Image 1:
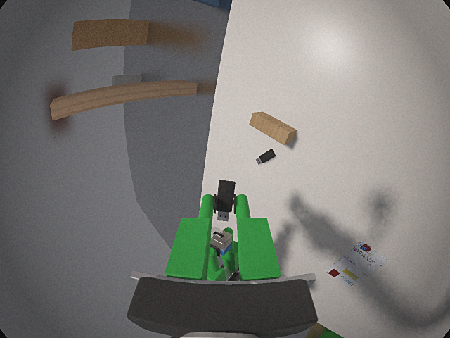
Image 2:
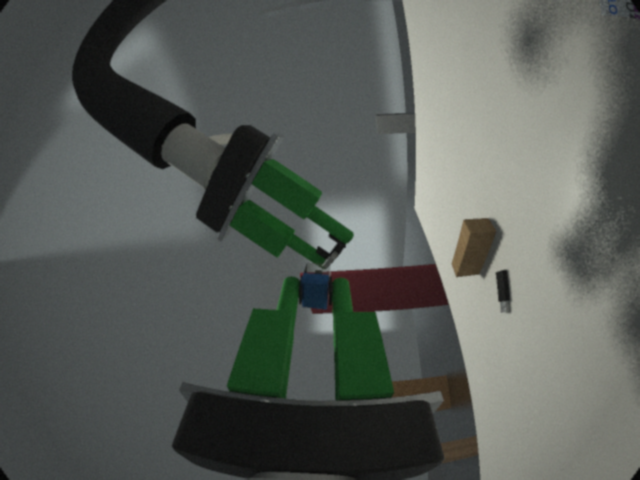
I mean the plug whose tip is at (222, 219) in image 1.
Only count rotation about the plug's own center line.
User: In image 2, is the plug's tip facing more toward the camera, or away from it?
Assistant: Toward
